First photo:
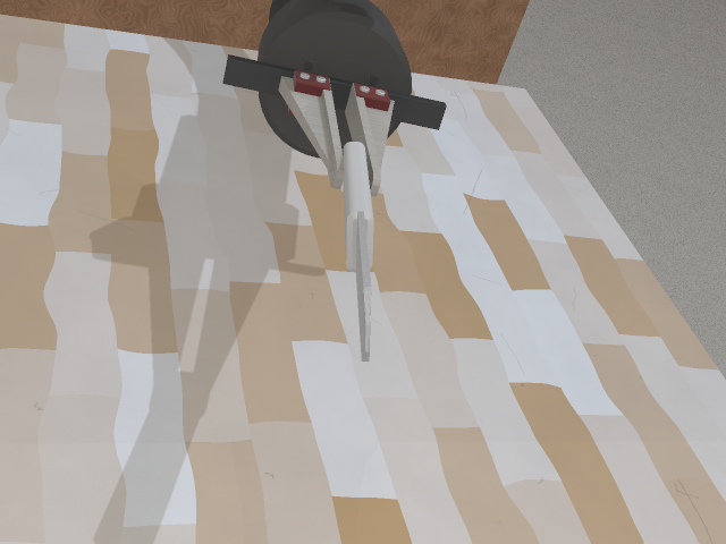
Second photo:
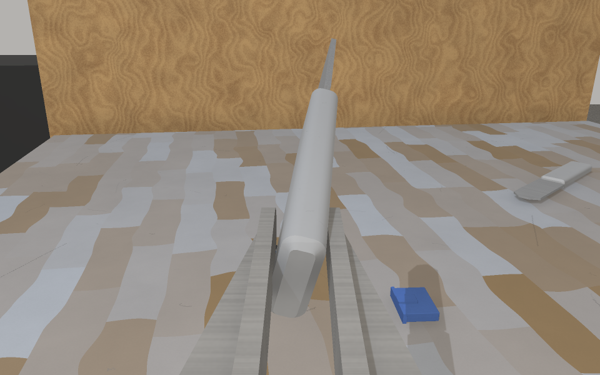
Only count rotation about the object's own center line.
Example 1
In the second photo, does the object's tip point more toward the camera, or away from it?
away
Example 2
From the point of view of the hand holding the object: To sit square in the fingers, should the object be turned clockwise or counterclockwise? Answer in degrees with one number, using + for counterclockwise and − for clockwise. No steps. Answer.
+13
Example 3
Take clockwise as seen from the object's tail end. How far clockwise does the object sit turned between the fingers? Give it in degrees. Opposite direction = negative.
+13
